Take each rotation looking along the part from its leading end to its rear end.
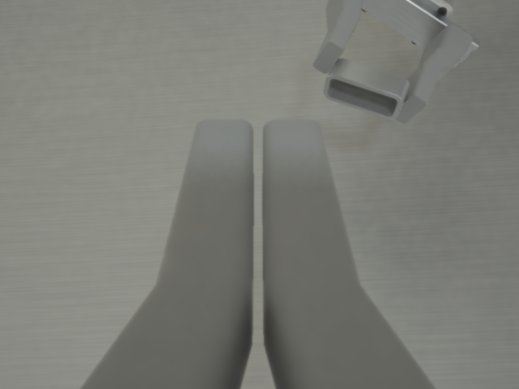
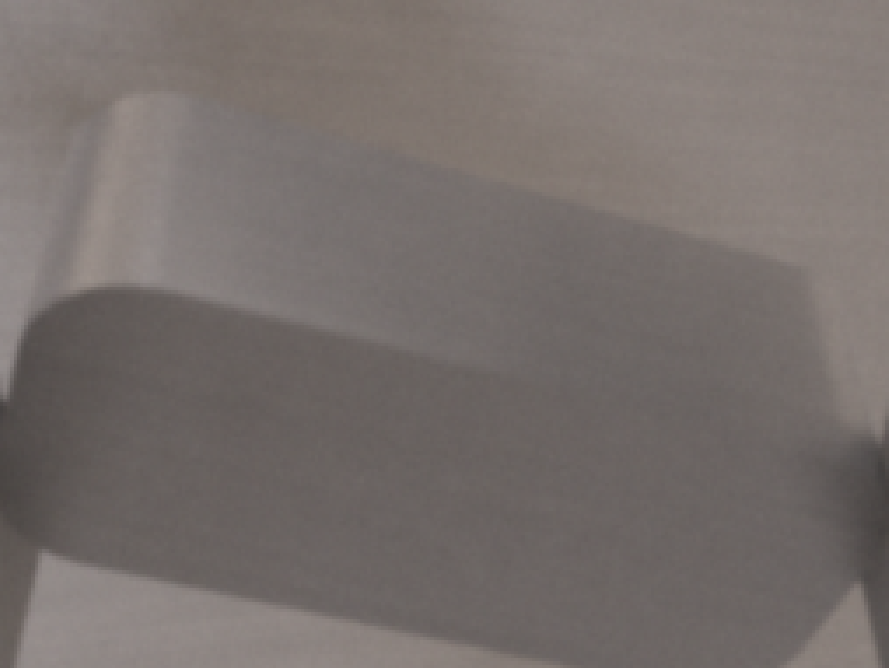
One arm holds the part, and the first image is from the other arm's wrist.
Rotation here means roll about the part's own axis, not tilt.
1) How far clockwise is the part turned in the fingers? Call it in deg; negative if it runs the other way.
-19

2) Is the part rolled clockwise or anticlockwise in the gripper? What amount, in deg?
19° anticlockwise

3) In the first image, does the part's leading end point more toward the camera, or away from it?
Toward
